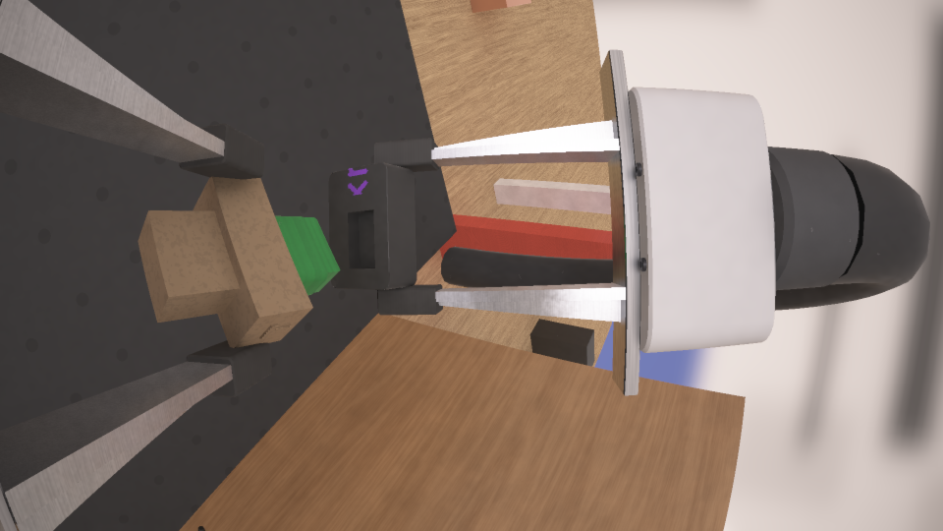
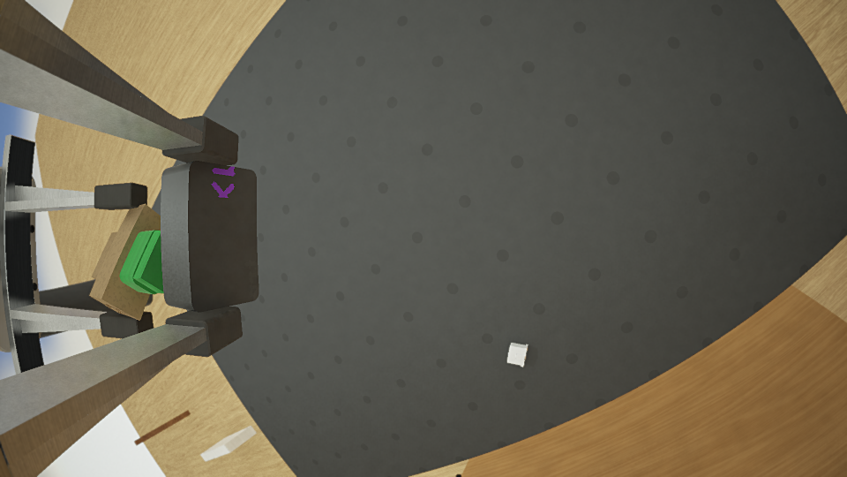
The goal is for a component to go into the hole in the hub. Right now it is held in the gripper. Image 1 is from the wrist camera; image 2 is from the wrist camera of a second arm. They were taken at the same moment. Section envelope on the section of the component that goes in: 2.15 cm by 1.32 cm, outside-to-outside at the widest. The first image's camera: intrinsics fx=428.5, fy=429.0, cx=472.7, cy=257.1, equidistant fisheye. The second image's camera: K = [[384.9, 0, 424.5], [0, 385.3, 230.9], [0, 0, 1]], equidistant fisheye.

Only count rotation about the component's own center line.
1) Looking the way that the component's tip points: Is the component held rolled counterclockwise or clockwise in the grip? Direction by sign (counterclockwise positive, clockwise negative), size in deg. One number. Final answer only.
31.9
